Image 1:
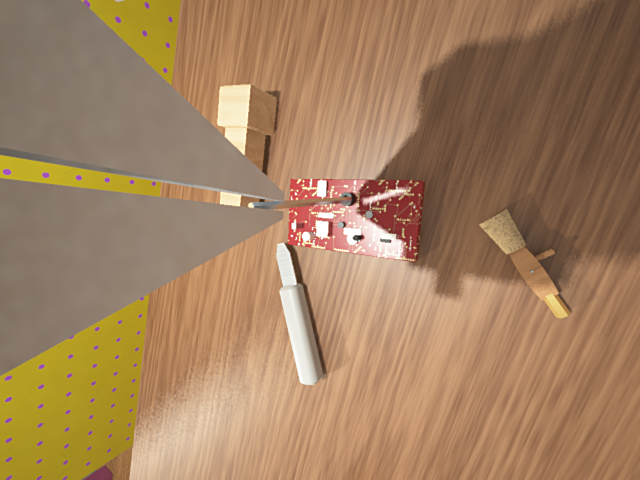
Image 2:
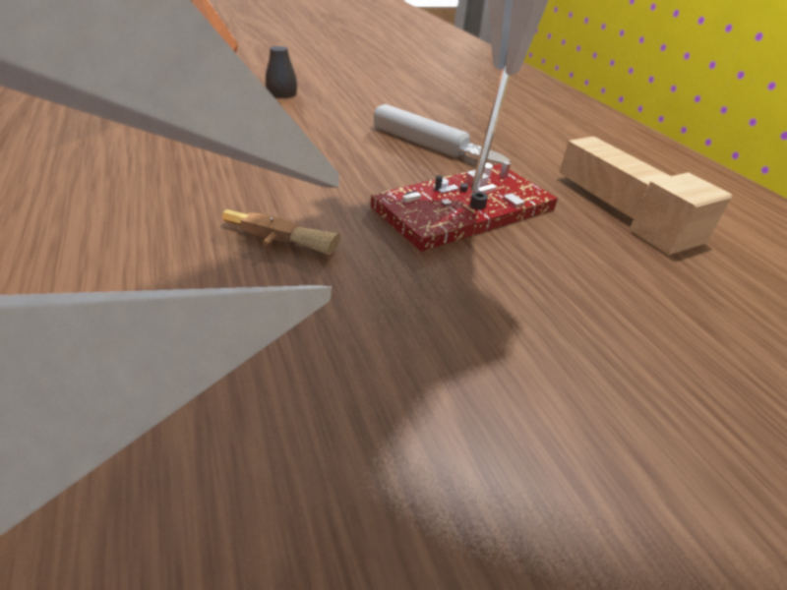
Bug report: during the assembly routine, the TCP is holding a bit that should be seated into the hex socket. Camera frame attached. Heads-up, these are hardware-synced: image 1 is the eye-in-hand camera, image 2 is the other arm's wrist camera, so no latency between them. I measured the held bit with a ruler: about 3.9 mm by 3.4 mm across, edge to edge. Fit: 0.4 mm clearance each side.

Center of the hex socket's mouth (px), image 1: (345, 199)
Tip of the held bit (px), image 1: (349, 199)
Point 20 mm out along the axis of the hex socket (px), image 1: (330, 197)
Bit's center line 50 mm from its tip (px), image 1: (286, 204)
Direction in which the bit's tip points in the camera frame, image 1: [0.64, -0.14, 0.75]
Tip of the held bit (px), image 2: (474, 191)
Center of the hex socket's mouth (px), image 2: (479, 195)
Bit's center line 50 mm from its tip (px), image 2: (504, 80)
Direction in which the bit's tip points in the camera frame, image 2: [-0.18, 0.86, 0.49]
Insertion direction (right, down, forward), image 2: [-0.07, 0.77, 0.63]
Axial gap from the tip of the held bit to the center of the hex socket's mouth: 3 mm
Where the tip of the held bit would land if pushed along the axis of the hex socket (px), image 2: (473, 196)
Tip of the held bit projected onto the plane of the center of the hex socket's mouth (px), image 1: (351, 200)

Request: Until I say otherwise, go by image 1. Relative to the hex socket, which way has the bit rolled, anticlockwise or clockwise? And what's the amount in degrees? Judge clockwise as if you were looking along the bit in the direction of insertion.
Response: Unclear from this view: somewhere between 31.0 degrees clockwise and 5.0 degrees anticlockwise. I'd look again from closer, or from another side.

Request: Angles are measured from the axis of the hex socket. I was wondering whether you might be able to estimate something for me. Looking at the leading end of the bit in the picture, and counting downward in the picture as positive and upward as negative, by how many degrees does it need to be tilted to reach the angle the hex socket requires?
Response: +4.8°

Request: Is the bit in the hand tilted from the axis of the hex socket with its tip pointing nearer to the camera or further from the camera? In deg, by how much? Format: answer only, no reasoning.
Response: Nearer, 10.4 degrees

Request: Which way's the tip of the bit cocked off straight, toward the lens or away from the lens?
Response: Toward

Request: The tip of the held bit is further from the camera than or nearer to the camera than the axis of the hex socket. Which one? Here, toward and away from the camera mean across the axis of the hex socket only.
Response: Nearer

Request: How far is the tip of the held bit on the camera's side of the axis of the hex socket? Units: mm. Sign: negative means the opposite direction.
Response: +4

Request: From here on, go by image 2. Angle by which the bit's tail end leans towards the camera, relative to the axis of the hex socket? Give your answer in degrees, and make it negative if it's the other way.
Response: -10.6

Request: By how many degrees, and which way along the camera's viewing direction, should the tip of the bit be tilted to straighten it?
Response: 10.6° away from the camera

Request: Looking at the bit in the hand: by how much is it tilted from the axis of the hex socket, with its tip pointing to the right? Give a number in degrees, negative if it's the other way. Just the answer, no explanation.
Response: -4.2

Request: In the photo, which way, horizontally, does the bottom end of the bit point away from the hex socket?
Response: Left

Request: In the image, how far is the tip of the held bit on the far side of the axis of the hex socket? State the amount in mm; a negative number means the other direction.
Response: -2

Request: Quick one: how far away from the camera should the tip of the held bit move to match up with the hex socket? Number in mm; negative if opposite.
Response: +2
